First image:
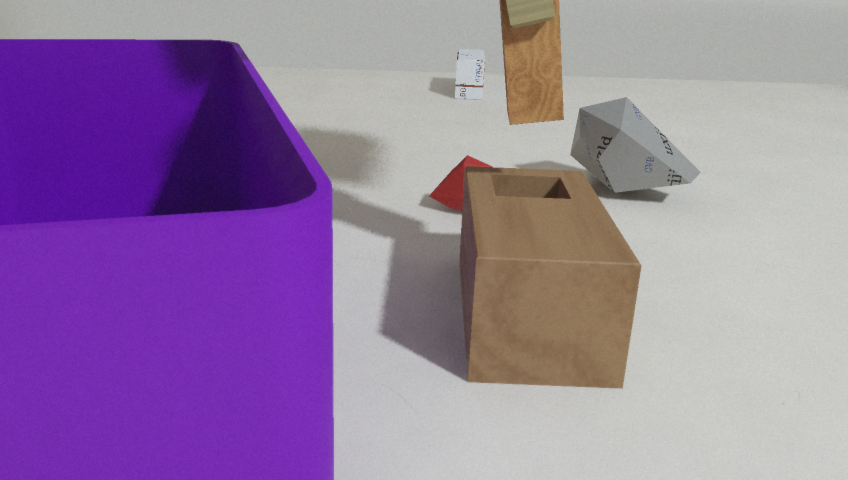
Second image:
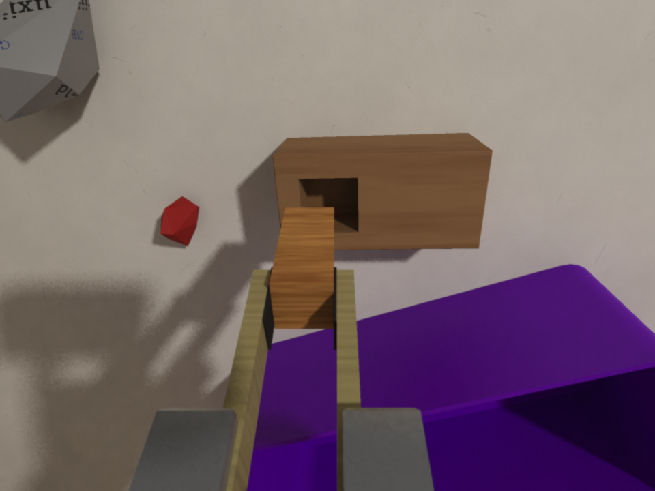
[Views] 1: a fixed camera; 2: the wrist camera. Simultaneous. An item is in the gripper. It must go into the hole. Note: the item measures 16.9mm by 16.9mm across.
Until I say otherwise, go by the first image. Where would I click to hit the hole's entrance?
(529,186)
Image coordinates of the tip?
(534,115)
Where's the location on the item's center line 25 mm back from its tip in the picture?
(530,36)
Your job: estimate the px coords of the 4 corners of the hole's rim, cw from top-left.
(490,174), (560,177), (571,199), (495,195)
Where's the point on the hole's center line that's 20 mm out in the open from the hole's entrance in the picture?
(534,125)
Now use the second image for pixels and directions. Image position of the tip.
(310,227)
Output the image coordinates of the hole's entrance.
(329,206)
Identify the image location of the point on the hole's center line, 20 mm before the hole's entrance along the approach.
(325,225)
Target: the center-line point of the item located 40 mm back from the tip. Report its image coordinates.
(303,305)
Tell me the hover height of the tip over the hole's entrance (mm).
22.1 mm
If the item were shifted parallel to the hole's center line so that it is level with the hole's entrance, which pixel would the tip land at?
(316,205)
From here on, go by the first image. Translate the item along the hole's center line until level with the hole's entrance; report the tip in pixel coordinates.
(528,181)
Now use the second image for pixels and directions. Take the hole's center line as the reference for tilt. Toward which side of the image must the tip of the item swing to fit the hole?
Right
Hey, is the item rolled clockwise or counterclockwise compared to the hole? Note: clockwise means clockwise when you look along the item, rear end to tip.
Clockwise
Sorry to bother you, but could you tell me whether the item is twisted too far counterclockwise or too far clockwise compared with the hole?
Clockwise
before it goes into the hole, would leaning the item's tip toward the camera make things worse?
yes
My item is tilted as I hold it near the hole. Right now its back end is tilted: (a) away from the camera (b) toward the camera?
a
